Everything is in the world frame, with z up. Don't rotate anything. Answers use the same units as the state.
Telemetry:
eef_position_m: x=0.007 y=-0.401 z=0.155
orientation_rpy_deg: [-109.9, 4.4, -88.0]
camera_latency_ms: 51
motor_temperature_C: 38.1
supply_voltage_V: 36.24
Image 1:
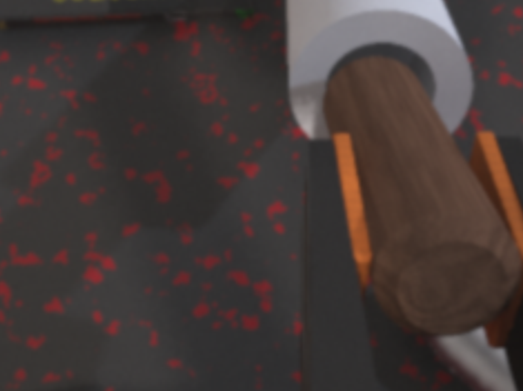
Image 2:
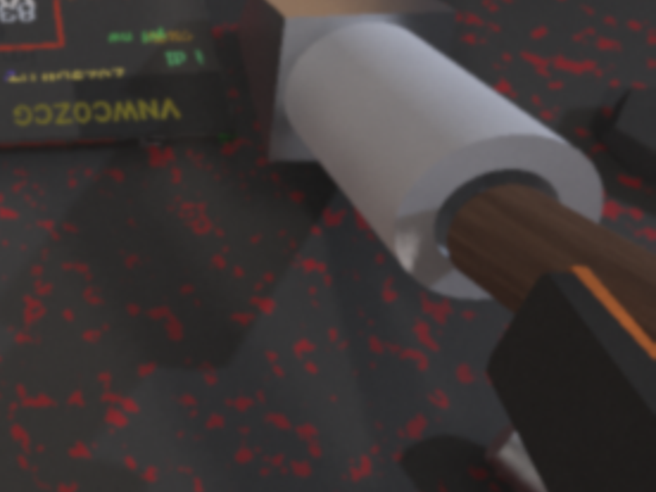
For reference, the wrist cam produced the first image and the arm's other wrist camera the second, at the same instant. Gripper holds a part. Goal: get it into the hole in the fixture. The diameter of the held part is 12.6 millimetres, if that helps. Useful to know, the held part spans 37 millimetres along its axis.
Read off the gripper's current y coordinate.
-0.401
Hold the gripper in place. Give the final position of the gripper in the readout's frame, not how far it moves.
x=0.007 y=-0.401 z=0.155
